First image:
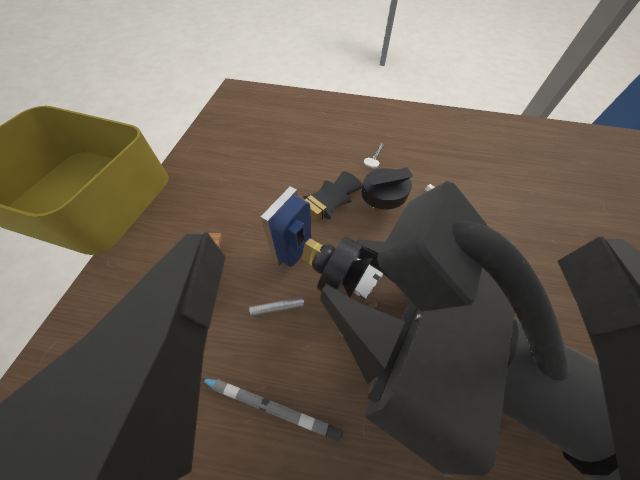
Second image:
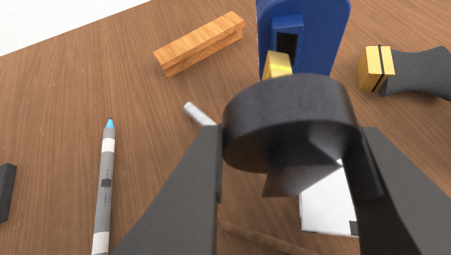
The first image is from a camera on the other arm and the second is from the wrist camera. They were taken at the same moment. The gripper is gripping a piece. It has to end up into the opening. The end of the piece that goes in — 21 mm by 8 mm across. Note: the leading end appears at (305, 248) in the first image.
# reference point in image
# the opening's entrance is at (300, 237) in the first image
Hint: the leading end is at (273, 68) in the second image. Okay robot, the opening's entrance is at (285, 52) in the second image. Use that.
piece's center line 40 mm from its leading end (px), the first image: (351, 274)
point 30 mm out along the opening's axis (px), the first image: (333, 255)
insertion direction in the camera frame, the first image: [-0.85, -0.46, 0.27]
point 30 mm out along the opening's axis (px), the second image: (296, 109)
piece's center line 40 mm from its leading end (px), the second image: (287, 162)
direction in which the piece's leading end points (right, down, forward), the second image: [-0.02, -0.89, 0.45]
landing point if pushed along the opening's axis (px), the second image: (271, 53)
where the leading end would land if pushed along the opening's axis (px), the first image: (296, 242)
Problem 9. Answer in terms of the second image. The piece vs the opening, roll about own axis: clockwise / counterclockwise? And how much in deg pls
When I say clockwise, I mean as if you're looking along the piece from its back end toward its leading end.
clockwise, 9°
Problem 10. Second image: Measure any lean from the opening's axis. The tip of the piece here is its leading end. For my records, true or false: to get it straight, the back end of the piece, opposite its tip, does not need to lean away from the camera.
True
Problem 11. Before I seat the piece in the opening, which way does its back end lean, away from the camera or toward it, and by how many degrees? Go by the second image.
Away from the camera, by 5 degrees.
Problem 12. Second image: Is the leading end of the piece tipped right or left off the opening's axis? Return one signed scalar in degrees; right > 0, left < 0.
-1
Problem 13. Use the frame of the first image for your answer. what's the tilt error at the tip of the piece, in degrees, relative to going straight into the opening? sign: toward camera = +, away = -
+5°
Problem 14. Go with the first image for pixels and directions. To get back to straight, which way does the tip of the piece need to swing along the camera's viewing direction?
Away from the camera
